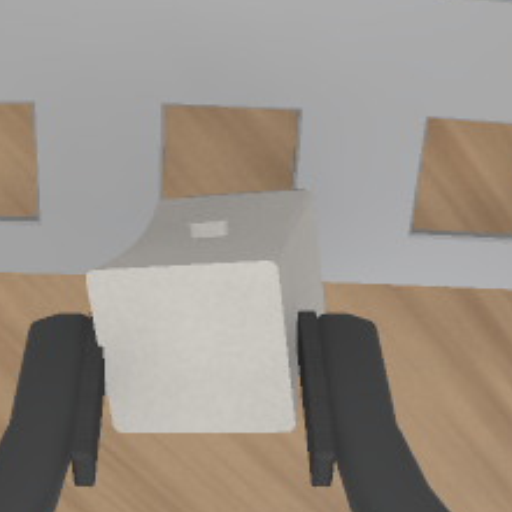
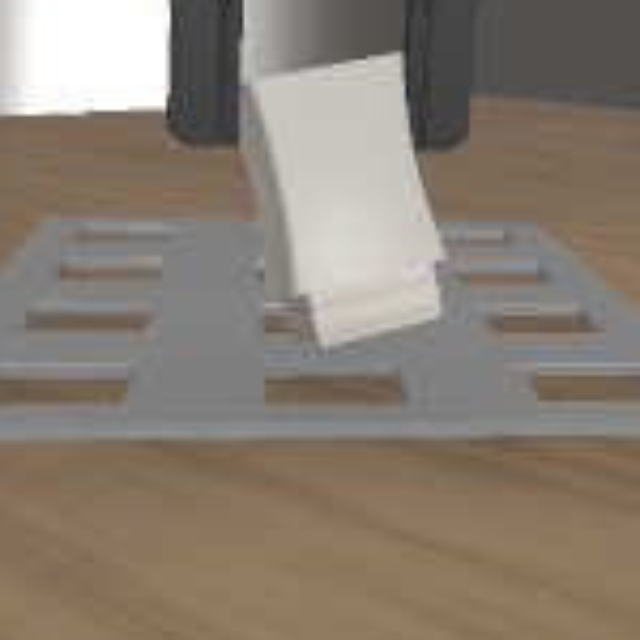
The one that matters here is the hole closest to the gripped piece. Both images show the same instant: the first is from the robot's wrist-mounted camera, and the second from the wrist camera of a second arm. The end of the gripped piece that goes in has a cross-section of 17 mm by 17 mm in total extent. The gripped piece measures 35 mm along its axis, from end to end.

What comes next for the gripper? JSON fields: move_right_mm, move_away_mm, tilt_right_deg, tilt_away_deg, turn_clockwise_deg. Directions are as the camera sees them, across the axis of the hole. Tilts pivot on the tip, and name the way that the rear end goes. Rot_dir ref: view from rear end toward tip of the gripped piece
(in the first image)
{"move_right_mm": -2.6, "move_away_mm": -8.1, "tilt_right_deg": 12, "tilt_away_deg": 11, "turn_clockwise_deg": 11}
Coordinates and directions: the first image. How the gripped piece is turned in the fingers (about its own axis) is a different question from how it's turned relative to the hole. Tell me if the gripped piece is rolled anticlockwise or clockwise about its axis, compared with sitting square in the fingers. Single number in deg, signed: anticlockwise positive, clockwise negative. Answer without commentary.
7.9
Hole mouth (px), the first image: (228, 169)
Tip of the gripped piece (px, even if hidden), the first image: (252, 248)
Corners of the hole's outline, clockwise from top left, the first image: (164, 106), (299, 111), (289, 229), (162, 225)
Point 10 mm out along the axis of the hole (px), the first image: (230, 200)
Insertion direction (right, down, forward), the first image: [0.00, -0.57, 0.82]
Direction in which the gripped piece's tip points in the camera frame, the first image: [0.23, -0.40, 0.89]
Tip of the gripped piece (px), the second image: (365, 330)
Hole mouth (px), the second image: (333, 381)
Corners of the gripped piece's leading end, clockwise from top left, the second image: (295, 342), (404, 314), (439, 317), (322, 347)
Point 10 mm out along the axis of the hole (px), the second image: (336, 311)
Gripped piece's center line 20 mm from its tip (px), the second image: (334, 185)
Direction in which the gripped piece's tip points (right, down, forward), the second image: [0.22, 0.97, -0.06]
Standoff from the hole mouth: 9.3 mm
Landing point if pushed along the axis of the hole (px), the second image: (363, 397)
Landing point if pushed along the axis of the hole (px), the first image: (249, 218)
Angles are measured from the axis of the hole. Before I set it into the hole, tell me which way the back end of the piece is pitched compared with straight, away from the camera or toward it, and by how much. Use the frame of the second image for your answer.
Away from the camera by 8.7°
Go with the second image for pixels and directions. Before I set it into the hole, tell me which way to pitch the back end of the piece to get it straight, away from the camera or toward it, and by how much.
Toward the camera by 8.7°
